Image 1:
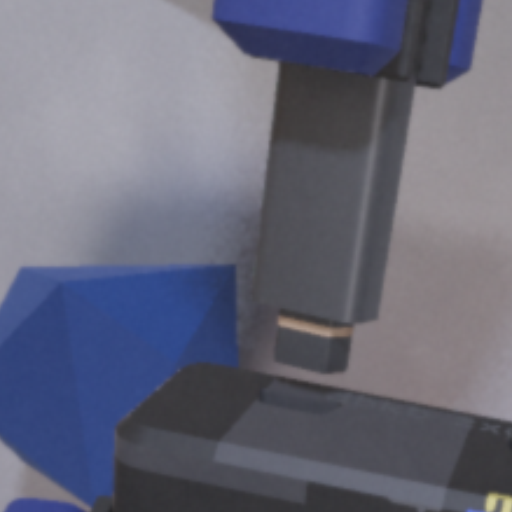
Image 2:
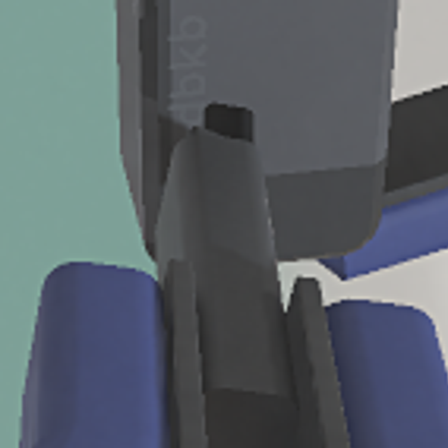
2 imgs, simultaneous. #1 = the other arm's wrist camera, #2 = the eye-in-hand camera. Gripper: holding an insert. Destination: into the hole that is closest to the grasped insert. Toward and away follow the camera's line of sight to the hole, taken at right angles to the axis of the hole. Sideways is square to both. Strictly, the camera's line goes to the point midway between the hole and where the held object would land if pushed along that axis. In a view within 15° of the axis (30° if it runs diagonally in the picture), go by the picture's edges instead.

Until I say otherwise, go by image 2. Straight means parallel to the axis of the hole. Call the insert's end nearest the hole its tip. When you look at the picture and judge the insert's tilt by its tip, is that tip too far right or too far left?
The tip is too far right.
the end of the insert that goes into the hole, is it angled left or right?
right
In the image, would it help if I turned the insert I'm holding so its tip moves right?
No
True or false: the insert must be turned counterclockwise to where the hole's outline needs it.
True
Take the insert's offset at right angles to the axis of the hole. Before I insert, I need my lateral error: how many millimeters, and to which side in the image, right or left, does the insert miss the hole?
2.3 mm, left
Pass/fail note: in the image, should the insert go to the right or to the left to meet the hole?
To the right
